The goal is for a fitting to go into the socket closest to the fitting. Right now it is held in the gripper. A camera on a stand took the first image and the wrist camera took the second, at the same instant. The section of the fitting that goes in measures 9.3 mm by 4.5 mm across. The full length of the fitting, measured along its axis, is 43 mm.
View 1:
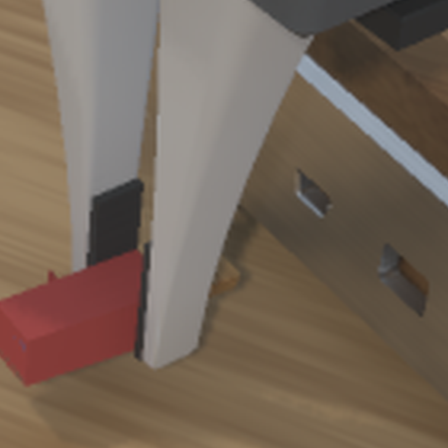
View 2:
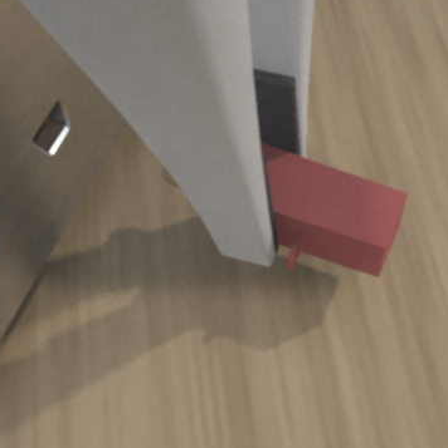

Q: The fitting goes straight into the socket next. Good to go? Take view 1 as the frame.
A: Not yet. Tilt the fitting's tail end 2° toward the bottom of the picture and 2° nearer to the camera, pivoting on its tip. Shift the fitting 6.4 mm toward the top of the picture and 1.5 mm nearer to the camera. Then guide it straight in.
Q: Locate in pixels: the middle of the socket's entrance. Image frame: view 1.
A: (311, 194)
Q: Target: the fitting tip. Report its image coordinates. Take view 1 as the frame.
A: (225, 268)
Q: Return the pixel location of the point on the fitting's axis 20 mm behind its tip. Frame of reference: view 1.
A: (127, 303)
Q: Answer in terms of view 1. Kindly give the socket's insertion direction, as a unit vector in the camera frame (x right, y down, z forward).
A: [0.88, -0.36, 0.31]
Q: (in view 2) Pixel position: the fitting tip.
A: (174, 163)
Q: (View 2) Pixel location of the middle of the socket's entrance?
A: (53, 130)
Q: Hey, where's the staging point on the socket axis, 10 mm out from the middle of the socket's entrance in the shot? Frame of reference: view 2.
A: (103, 143)
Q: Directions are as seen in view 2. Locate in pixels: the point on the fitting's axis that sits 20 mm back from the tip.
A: (271, 196)
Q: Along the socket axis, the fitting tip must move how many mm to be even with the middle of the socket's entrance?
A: 20.7 mm
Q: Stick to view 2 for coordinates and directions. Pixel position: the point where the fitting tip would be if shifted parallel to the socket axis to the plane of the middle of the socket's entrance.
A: (76, 135)
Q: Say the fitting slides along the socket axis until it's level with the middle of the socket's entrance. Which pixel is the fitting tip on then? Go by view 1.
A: (320, 229)
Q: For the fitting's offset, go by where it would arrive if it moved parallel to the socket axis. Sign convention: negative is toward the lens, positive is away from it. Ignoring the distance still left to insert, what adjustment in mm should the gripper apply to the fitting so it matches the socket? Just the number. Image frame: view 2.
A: -6.5
